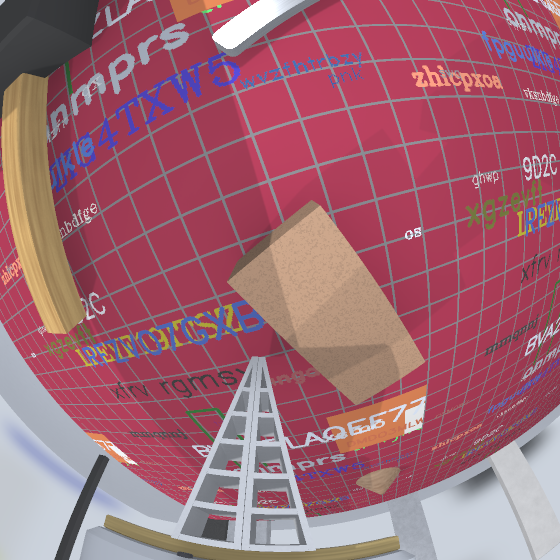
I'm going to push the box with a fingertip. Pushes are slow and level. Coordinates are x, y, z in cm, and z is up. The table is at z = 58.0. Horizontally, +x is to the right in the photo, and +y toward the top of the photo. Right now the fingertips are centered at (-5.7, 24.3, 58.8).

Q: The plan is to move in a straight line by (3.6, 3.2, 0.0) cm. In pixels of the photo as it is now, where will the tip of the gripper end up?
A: (334, 314)

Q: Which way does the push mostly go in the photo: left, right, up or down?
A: right

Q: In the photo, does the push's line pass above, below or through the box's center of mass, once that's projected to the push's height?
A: Through it

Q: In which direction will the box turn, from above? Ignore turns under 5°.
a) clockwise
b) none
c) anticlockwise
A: b

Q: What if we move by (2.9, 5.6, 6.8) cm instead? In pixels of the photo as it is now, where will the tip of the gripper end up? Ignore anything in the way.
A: (378, 384)
